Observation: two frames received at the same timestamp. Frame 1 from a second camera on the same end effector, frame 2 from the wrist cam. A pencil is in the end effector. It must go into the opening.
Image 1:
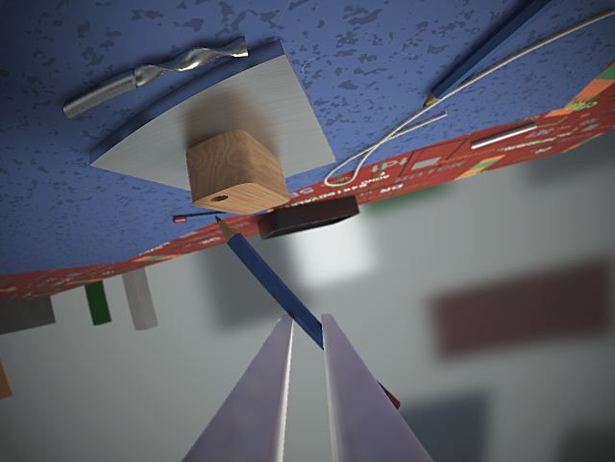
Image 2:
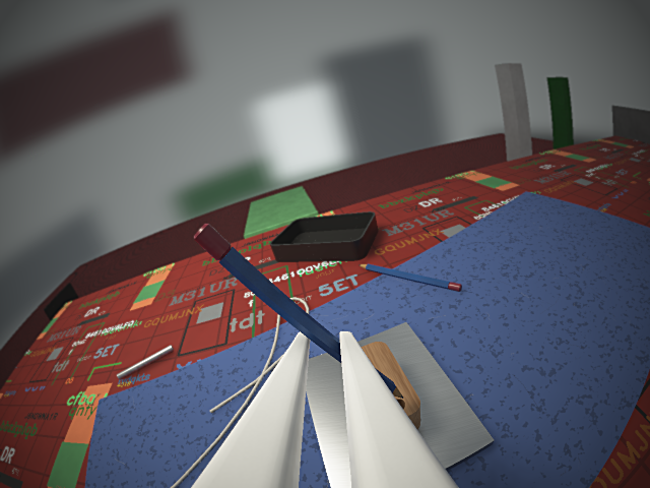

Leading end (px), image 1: (215, 215)
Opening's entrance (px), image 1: (219, 198)
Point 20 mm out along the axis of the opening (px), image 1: (227, 240)
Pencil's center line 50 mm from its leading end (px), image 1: (287, 299)
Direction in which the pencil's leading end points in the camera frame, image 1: [-0.67, -0.74, 0.05]
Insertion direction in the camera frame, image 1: [-0.25, -0.97, 0.08]
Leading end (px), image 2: (403, 397)
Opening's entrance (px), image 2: (397, 405)
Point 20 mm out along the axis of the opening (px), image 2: (395, 386)
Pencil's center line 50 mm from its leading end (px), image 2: (345, 355)
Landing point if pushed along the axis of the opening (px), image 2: (403, 404)
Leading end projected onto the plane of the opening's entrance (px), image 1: (212, 200)
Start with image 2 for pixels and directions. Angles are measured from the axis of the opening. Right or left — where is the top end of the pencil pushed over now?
It is pushed over to the left.
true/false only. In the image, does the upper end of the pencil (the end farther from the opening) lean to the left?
true
